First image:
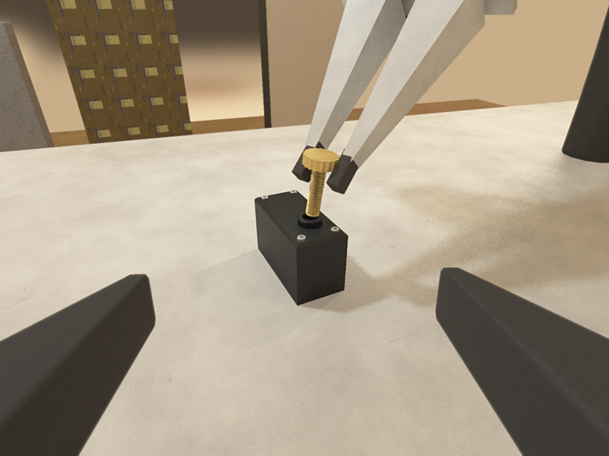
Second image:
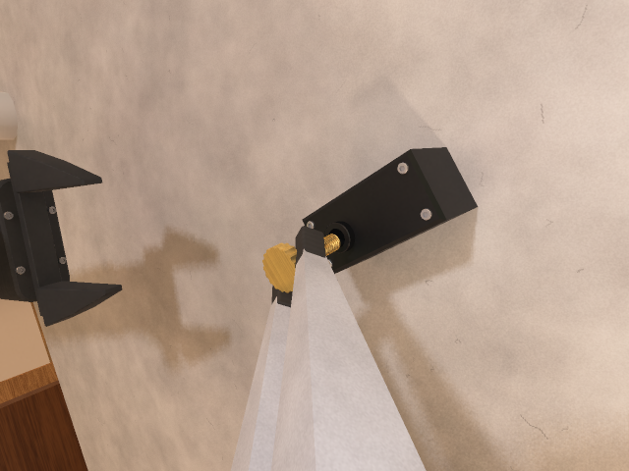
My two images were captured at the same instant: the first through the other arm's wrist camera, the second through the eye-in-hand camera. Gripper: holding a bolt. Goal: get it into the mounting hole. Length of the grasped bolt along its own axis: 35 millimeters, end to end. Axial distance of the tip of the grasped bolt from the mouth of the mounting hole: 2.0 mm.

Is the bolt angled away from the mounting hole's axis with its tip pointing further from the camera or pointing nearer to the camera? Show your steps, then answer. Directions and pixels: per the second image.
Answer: If it were straight, the bolt would be seen about 38° from end-on
It's seen about 43° from end-on
Its back end leans 43 - 38 = 5° further from the camera, so its tip points nearer to the camera
Answer: Nearer
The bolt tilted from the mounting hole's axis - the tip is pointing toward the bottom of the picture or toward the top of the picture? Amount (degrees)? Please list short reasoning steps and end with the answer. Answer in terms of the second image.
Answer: Tip at [333, 241]
30 mm back along its center line: [289, 265]
If it were straight, that would be at [289, 256]
The difference has a component of 8.0 px toward the bottom of the picture
At about 2.5 px/mm, that's 8.0 / 2.5 = 3.2 mm
Its back end leans asin(3.2 / 30) = 6° that way, so its tip points toward the top of the picture
Answer: Up, 6 degrees
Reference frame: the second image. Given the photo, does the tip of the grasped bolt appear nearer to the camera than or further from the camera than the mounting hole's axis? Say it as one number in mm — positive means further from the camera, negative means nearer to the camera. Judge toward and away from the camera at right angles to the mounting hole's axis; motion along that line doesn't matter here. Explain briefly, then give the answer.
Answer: The second image: tip at [333, 241], mounting hole at [336, 238]
The first image: tip at [312, 213], mounting hole at [310, 216]
Let g be the gap along the axis, d the offset away from the second image's camera, and s the offset downward in the second image
s ≈ 1.2 mm
In the second image it looks 1.6 mm out along the axis: 0.61 g + 0.79 d = 1.6
In the first image it looks 1.7 mm out along the axis: 0.88 g - 0.45 d + 0.15 s = 1.7
Solving: g = 2.0 mm, d = 0.5 mm
Answer: 0.5
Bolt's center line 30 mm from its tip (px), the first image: [320, 164]
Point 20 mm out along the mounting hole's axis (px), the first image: [310, 184]
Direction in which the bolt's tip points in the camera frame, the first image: [-0.13, 0.84, 0.53]
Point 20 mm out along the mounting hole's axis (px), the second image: [308, 247]
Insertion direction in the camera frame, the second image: [0.62, -0.19, 0.76]
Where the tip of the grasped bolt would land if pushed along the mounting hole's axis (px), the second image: [336, 241]
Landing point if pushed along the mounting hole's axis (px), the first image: [312, 216]
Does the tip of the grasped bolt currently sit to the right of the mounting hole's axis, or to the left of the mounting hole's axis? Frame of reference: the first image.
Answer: Right
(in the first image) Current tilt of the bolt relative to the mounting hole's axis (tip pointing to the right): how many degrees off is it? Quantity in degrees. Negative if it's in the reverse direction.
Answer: -7
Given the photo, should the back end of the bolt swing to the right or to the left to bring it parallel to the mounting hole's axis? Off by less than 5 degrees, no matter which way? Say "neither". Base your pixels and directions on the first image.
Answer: Left
